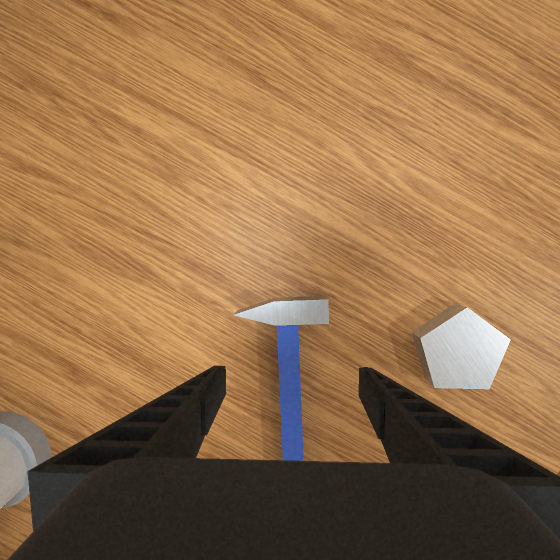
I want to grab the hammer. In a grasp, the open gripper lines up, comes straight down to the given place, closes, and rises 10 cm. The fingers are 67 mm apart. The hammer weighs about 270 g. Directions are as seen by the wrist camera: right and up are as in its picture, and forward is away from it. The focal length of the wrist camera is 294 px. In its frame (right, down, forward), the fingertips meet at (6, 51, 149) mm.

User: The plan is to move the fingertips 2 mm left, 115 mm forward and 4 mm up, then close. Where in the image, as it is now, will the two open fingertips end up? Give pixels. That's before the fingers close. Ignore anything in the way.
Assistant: (246, 331) and (321, 332)

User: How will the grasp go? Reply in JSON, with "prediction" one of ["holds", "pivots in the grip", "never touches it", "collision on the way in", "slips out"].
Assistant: {"prediction": "holds"}
